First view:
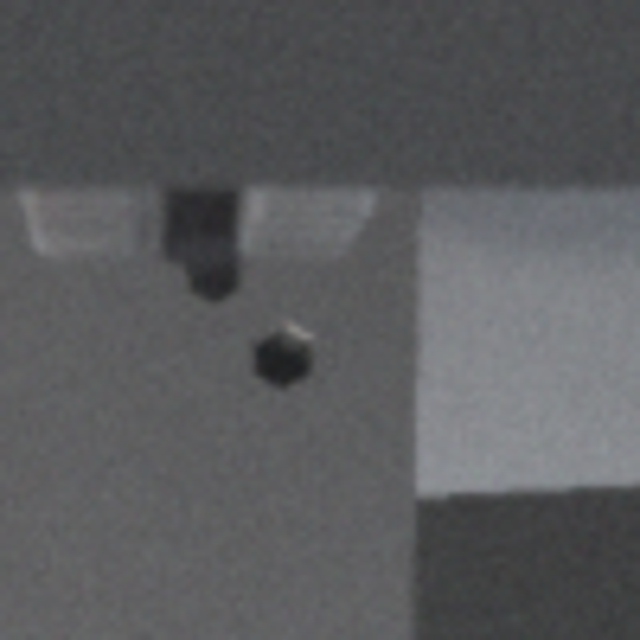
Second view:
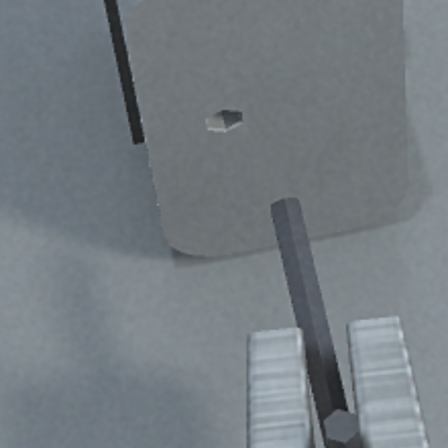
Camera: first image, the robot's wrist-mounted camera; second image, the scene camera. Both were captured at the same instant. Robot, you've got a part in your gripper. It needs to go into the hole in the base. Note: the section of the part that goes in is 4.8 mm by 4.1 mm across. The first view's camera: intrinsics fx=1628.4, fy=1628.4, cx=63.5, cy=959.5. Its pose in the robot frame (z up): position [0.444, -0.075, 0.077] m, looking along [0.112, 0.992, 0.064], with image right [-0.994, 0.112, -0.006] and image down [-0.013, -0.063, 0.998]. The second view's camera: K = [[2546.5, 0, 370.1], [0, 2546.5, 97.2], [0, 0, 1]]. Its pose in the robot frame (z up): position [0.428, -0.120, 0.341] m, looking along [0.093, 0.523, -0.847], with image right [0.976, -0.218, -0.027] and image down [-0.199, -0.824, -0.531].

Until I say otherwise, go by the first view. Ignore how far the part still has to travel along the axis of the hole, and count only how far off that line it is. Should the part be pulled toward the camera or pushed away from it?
pulled
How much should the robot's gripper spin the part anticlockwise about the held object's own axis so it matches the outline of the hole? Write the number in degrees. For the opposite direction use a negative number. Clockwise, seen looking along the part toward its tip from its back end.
-1
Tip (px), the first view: (215, 275)
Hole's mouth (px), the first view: (284, 356)
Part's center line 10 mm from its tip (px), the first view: (212, 222)
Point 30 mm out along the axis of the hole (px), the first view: (293, 224)
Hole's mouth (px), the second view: (224, 121)
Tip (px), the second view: (284, 205)
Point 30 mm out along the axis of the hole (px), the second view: (265, 303)
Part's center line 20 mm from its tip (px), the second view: (314, 331)
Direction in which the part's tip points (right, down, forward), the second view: [-0.22, -0.84, 0.50]
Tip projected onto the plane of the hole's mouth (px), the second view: (264, 120)
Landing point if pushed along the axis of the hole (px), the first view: (218, 333)
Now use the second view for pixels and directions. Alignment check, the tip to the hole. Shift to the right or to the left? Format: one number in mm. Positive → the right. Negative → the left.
-5.6
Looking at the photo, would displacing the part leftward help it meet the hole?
Yes
